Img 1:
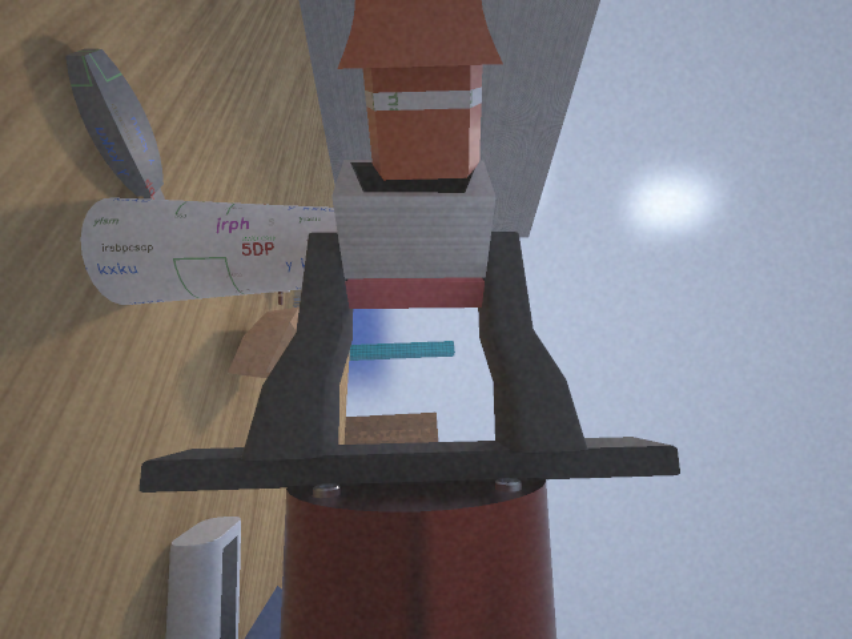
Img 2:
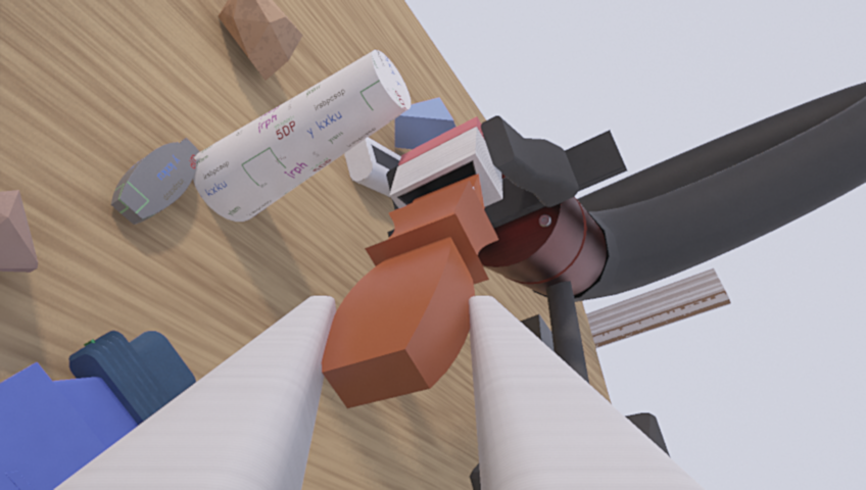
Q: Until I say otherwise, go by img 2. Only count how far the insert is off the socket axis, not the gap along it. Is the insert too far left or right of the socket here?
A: right
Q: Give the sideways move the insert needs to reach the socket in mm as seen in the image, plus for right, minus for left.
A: -2.9 mm
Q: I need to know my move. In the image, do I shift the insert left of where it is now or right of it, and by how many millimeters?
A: Left of it, 2.9 mm
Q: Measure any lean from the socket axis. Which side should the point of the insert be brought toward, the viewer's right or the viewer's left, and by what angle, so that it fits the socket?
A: The viewer's left, 8°
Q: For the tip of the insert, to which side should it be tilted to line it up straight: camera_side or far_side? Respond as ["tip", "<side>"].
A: ["tip", "camera_side"]
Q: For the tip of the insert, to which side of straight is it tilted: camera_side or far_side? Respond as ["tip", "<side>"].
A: ["tip", "far_side"]
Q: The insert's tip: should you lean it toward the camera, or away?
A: toward
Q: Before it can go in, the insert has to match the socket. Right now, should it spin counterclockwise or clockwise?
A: counterclockwise
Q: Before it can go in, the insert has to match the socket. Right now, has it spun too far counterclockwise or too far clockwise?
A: clockwise
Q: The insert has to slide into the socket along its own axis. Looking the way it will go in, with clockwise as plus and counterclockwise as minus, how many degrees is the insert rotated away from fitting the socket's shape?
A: +2°
